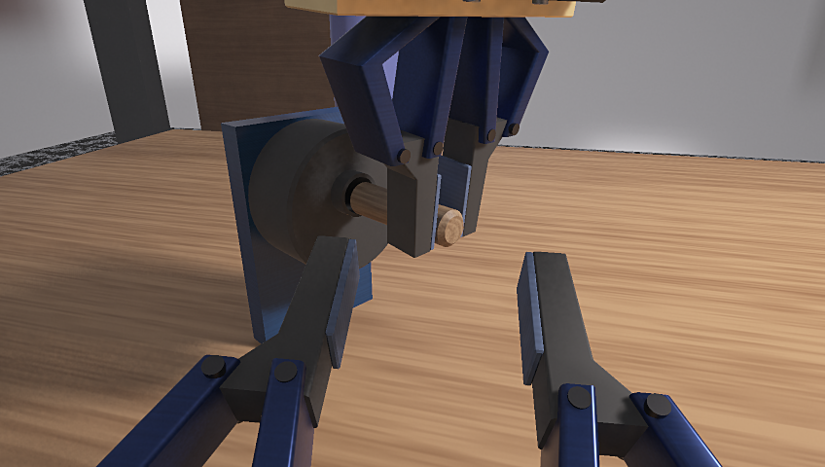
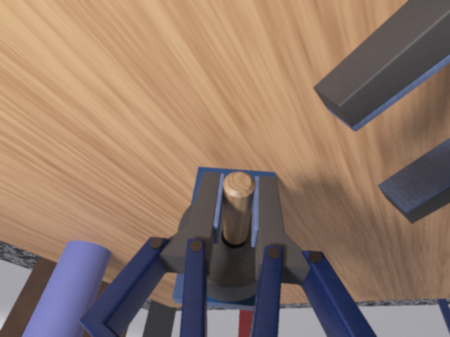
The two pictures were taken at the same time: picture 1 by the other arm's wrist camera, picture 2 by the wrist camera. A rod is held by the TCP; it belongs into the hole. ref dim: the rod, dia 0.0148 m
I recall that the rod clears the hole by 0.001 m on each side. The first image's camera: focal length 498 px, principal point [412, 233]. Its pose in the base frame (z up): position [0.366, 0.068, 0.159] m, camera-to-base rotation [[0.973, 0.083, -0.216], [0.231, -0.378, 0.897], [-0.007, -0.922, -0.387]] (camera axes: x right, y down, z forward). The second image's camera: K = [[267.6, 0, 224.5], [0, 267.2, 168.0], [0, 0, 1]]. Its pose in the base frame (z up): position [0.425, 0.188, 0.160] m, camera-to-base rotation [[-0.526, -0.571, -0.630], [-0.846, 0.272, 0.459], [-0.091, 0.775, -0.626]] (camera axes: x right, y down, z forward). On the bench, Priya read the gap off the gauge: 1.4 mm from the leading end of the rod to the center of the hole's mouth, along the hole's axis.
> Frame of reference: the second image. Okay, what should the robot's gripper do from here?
It's lined up and straight, so push it straight in.
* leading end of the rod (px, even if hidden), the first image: [360, 197]
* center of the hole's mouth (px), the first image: [359, 195]
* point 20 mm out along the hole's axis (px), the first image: [389, 205]
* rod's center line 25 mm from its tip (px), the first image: [398, 210]
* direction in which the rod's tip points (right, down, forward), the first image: [-0.70, -0.27, 0.66]
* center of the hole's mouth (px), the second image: [234, 235]
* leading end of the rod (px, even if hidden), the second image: [235, 234]
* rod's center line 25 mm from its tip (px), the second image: [236, 214]
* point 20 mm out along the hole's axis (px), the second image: [235, 220]
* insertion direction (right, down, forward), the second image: [0.00, 0.63, 0.78]
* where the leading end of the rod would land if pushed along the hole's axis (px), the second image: [235, 235]
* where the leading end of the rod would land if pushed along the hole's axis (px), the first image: [358, 196]
